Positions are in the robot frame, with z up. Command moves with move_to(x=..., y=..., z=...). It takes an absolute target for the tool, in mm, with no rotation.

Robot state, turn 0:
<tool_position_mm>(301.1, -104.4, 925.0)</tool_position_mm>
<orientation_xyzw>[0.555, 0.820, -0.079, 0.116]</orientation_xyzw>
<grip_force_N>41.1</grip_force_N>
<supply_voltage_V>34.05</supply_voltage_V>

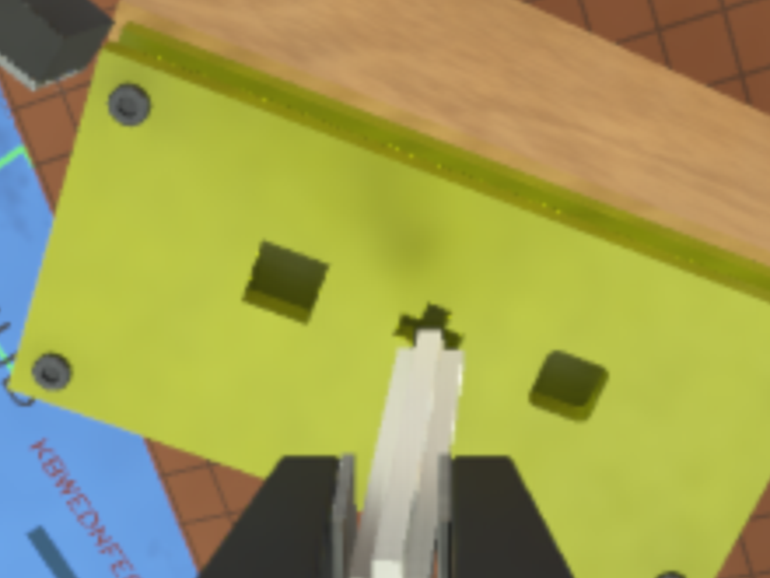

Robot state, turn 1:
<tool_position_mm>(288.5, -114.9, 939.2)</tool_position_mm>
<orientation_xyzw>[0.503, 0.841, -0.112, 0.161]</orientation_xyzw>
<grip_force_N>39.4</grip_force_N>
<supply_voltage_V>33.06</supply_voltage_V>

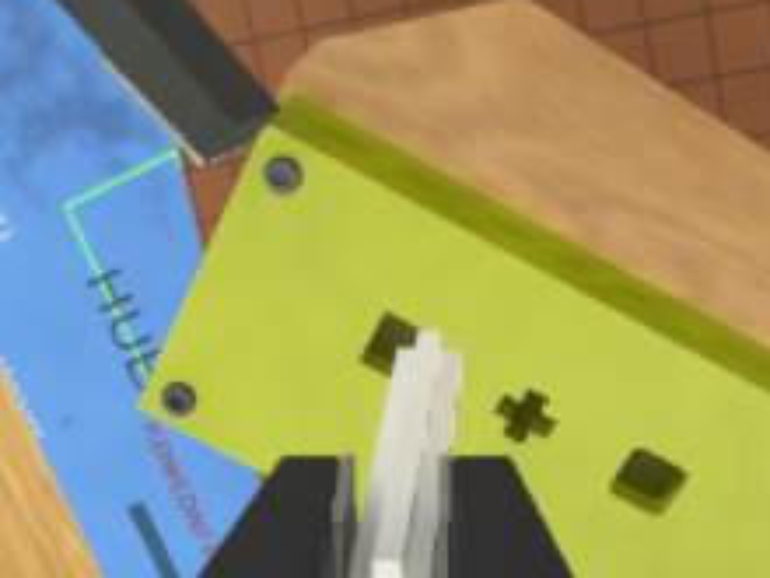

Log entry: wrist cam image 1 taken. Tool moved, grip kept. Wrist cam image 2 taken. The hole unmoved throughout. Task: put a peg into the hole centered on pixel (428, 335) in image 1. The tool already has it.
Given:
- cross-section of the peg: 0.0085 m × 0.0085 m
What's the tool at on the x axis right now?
288.5 mm

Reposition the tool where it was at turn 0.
move_to(x=301.1, y=-104.4, z=925.0)

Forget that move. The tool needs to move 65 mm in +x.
move_to(x=353.5, y=-114.9, z=939.2)
